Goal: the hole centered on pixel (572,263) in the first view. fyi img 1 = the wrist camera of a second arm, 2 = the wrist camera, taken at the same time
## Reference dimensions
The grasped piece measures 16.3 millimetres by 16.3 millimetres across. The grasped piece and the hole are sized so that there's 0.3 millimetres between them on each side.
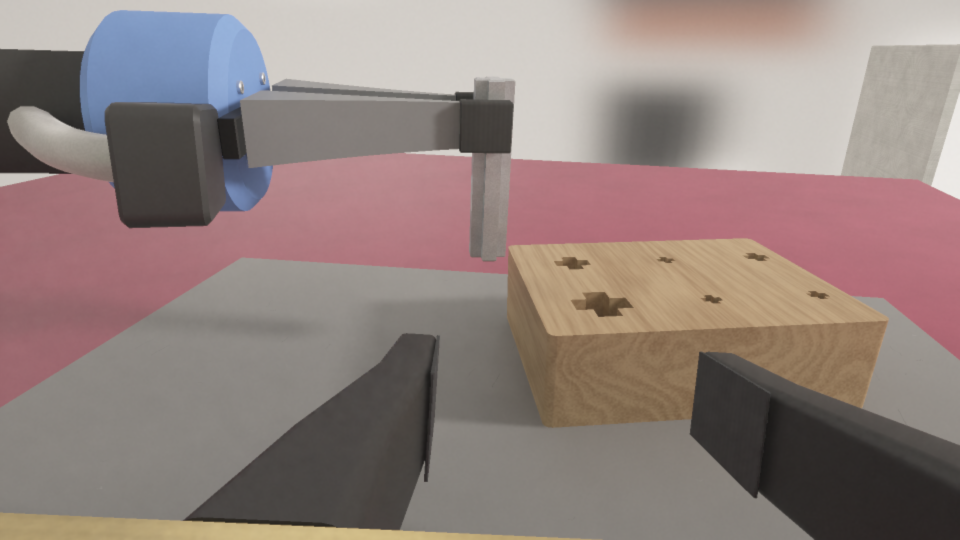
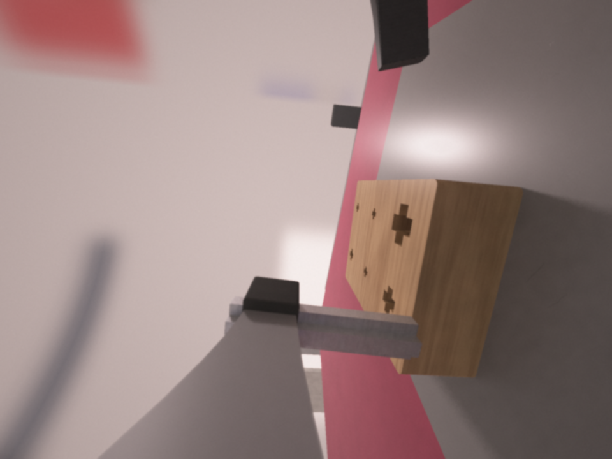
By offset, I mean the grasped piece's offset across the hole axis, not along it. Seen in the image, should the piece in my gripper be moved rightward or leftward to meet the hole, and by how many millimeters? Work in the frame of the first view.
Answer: Rightward, 40.6 mm
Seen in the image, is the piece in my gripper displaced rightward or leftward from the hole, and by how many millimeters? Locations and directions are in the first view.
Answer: Leftward, 40.6 mm
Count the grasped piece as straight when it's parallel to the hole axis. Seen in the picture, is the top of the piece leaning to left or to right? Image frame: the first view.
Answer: right
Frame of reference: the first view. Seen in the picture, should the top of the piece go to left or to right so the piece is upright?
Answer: left
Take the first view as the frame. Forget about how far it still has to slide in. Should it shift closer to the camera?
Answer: No
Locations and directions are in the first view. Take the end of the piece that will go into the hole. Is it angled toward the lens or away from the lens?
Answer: Away from the lens
